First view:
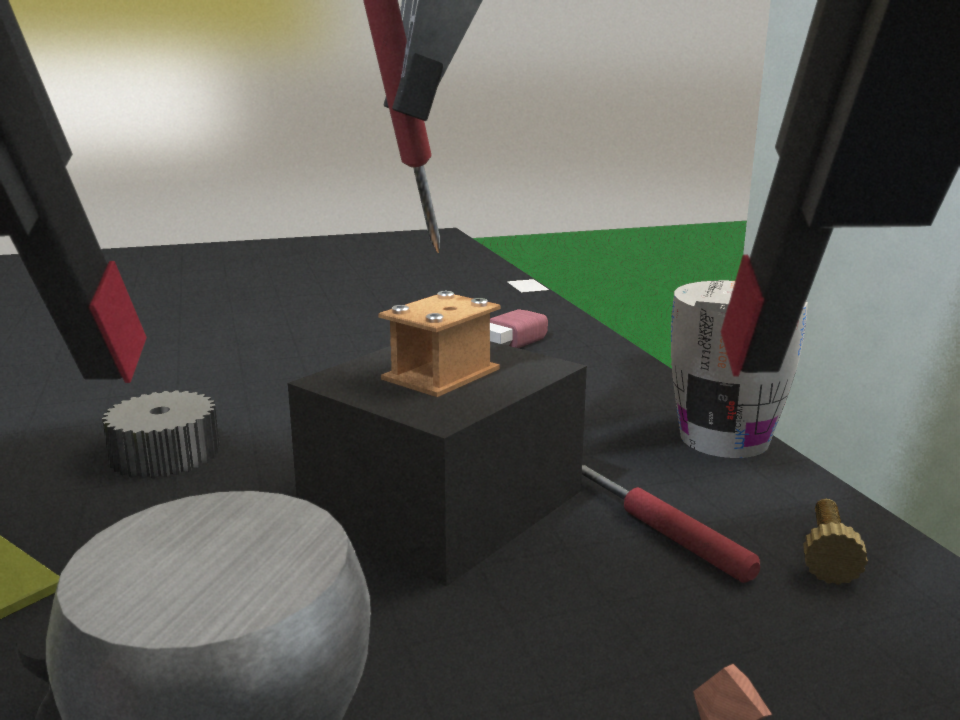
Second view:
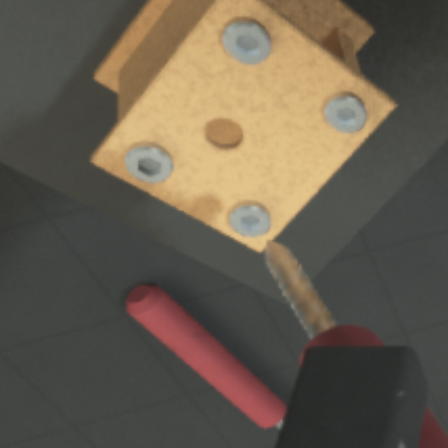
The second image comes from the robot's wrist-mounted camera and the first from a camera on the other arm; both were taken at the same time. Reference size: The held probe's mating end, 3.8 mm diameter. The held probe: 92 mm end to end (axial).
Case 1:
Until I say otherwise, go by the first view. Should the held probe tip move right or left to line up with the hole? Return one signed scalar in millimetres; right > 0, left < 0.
3.9
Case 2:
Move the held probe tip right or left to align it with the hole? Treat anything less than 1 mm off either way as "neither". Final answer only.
Right
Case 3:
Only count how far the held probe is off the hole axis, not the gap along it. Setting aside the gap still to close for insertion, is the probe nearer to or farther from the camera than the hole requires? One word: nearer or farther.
farther
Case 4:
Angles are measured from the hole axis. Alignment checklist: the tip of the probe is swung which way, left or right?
right
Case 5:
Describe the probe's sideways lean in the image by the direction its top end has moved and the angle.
Left, 11°
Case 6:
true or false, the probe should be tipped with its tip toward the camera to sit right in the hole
true
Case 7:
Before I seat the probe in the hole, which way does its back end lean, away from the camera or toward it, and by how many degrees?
Toward the camera, by 13 degrees.
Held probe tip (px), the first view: [438, 252]
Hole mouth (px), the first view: [449, 308]
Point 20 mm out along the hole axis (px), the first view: [449, 253]
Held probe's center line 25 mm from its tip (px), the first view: [423, 187]
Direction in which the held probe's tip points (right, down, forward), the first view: [0.18, 0.83, 0.53]
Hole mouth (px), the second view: [224, 135]
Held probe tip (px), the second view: [268, 241]
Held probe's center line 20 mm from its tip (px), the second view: [307, 304]
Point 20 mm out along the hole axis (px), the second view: [232, 216]
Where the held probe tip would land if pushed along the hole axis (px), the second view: [257, 163]
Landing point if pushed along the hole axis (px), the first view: [438, 304]
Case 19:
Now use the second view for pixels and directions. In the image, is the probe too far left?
No
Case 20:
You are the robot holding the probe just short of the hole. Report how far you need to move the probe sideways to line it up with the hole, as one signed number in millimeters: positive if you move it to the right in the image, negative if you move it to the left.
-4.2 mm
